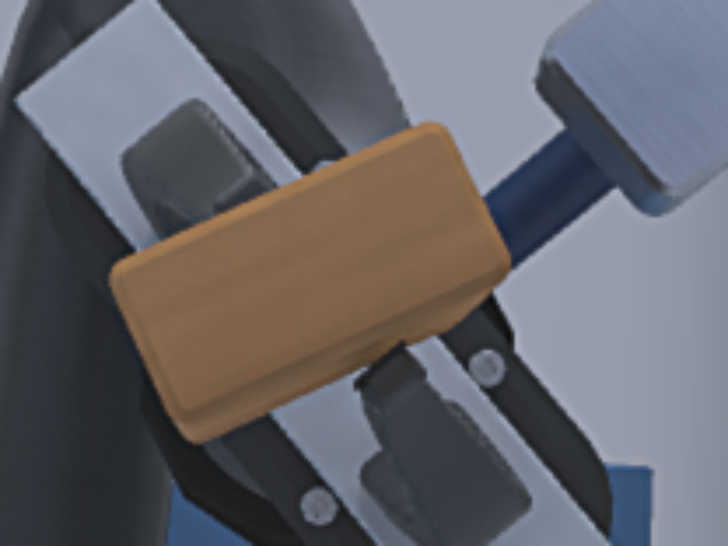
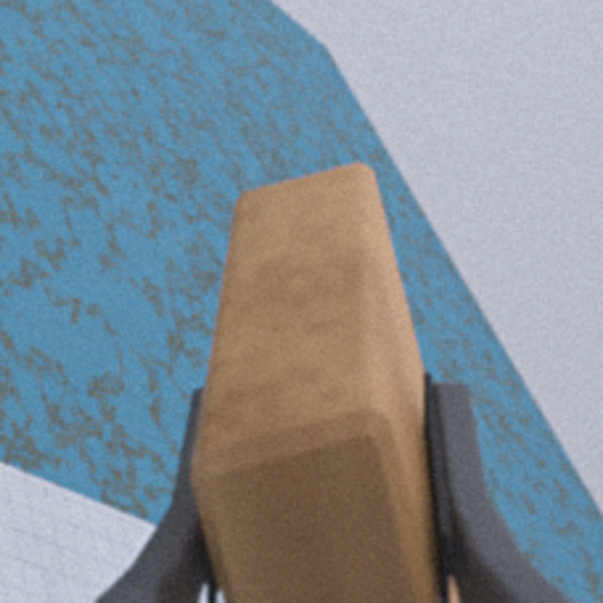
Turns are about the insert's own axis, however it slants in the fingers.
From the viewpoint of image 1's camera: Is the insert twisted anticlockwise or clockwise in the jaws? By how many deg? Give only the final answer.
clockwise, 15°
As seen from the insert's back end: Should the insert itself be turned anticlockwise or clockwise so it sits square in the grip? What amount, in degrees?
clockwise, 15°
